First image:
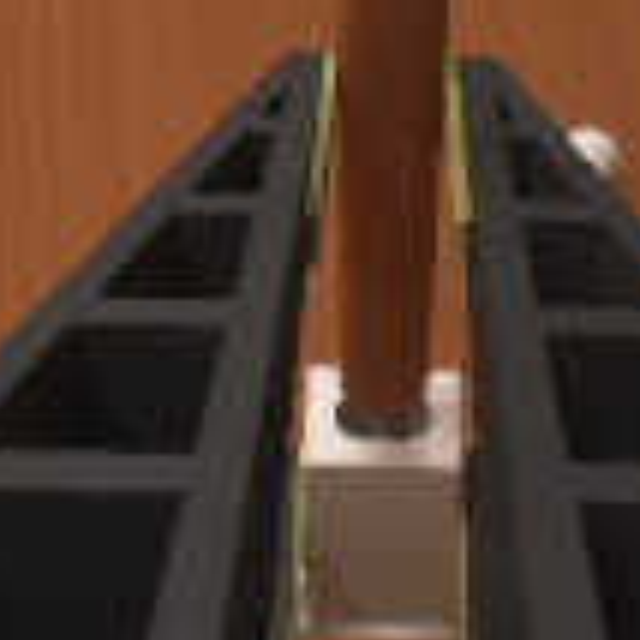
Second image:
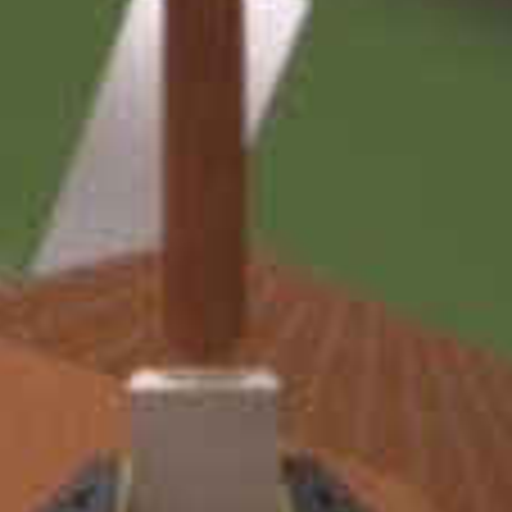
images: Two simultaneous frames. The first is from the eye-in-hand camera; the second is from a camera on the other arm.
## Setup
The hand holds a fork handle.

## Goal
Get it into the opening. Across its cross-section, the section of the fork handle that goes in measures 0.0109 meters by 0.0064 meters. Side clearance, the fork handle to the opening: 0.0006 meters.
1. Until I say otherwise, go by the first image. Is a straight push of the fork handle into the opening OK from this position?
Yes. It's lined up and straight, so guide it straight in.
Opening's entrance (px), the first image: (382, 414)
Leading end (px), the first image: (383, 404)
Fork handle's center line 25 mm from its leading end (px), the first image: (386, 264)
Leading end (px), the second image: (203, 362)
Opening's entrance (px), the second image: (203, 378)
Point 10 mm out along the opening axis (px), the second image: (203, 300)
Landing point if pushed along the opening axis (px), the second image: (203, 378)
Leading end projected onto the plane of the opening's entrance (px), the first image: (382, 414)
